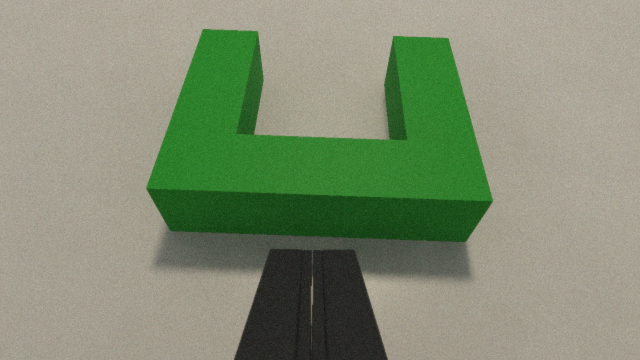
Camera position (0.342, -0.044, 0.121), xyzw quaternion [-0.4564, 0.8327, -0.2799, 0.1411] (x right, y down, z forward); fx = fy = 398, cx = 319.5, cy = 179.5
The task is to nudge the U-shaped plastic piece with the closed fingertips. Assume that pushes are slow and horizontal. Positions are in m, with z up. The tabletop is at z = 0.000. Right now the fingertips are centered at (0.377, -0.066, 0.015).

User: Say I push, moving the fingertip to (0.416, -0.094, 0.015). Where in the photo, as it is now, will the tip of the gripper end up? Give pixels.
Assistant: (319, 155)

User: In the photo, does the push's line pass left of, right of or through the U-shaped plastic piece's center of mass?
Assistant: Through it

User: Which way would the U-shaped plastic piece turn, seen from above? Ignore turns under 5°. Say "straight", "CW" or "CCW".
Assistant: straight

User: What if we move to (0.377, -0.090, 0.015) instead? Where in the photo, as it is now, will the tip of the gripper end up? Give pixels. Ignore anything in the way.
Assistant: (379, 245)

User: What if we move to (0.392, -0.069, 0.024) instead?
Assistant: (291, 226)

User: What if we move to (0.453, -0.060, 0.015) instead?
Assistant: (186, 126)

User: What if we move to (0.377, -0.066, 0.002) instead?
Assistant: (311, 303)
